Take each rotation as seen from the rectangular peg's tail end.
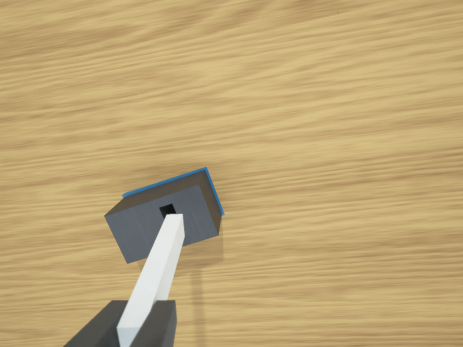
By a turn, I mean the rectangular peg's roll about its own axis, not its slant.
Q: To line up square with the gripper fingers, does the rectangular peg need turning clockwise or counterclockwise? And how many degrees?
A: 0°

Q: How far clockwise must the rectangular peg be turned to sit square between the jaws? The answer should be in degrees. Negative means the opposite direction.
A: 0
